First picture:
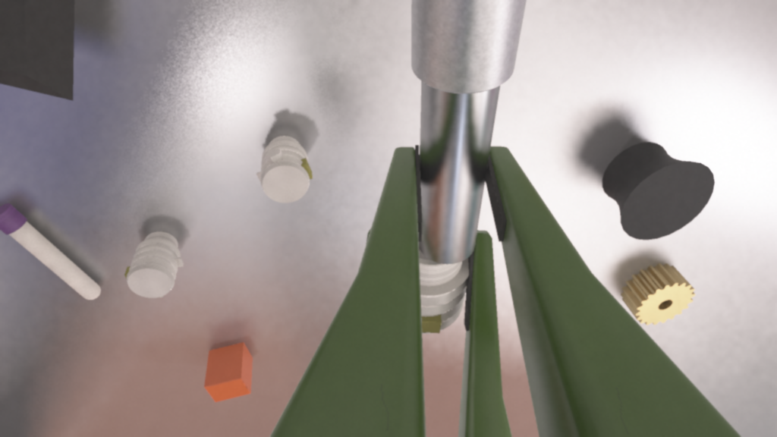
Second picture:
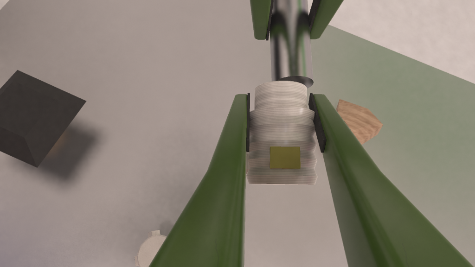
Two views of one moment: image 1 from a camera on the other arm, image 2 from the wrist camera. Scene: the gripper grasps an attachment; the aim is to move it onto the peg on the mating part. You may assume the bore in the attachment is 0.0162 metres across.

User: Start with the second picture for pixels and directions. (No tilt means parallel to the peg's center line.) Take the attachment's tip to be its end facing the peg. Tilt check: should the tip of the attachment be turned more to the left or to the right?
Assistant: left

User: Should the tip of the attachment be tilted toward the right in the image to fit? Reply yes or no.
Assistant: no

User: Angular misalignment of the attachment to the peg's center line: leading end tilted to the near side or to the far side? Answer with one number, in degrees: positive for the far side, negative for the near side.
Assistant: -3

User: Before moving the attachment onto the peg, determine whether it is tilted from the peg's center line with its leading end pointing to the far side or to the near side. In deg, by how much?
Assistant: near side, 3°

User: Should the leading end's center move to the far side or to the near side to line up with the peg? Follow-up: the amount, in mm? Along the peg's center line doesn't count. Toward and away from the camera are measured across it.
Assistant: near side, 2 mm

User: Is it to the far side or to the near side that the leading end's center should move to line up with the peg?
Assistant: near side
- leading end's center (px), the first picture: [430, 235]
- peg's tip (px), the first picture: [446, 241]
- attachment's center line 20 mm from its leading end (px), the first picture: [426, 275]
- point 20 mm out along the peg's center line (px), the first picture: [442, 284]
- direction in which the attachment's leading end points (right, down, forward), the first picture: [-0.01, -0.63, -0.78]
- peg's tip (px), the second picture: [292, 84]
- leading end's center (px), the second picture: [280, 89]
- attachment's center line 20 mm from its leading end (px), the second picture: [280, 140]
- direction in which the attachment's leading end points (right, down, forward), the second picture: [0.02, -0.99, 0.17]
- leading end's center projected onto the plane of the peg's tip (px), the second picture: [280, 87]
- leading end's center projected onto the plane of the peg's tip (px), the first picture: [430, 233]
